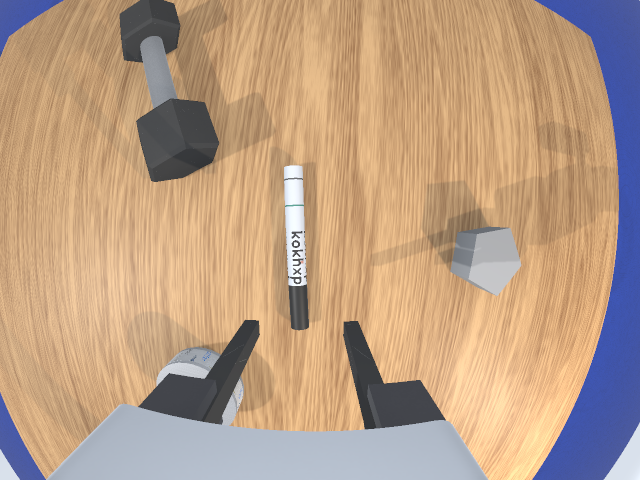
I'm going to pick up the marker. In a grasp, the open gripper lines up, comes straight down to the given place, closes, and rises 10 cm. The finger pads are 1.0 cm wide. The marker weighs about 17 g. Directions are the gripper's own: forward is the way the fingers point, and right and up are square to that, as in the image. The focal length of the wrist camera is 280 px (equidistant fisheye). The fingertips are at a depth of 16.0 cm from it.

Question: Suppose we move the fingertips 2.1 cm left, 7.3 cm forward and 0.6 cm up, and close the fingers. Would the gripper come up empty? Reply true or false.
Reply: true
